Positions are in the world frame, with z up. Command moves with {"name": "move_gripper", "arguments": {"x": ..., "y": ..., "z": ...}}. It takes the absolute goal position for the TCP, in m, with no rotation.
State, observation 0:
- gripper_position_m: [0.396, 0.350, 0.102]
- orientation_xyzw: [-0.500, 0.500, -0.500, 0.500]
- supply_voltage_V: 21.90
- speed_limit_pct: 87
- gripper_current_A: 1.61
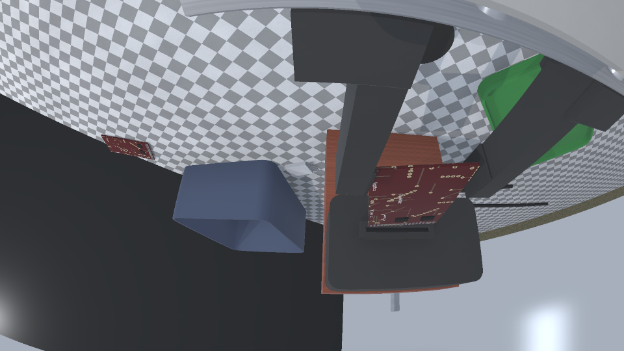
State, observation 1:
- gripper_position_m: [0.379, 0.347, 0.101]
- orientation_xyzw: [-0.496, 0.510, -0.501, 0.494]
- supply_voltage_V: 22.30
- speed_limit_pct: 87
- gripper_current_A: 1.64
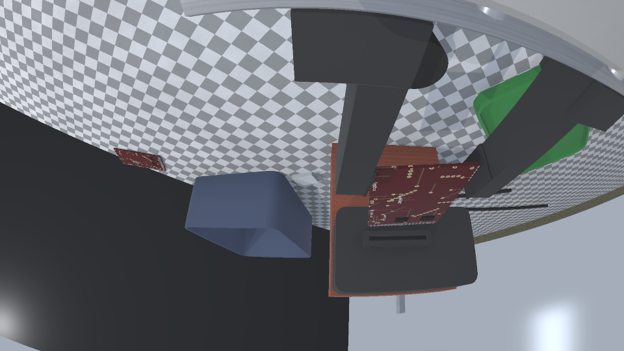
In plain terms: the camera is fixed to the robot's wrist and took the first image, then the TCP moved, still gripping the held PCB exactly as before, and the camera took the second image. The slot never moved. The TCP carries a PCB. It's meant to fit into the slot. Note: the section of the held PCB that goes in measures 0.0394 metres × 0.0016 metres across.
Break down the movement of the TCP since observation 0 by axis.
[-0.017, -0.003, -0.001]
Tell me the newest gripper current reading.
1.64 A
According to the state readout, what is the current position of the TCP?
[0.379, 0.347, 0.101]
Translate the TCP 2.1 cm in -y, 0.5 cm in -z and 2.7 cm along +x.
{"name": "move_gripper", "arguments": {"x": 0.406, "y": 0.326, "z": 0.096}}
